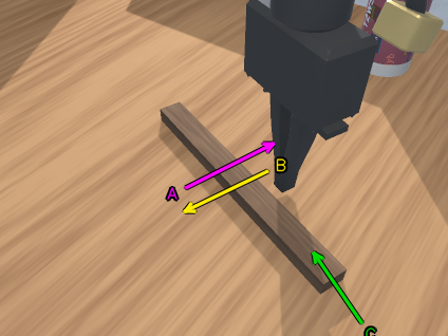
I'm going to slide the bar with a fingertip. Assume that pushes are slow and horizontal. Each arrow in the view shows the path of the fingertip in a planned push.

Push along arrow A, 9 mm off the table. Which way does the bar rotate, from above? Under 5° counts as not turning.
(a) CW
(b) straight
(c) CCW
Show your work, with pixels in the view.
The push goes from (186, 187) to (273, 143).
In the view, it goes mostly right.
The center of mass is at (238, 181).
The push's line passes above the center of mass.
Pushing right, above the center of mass, turns it clockwise.
Answer: a
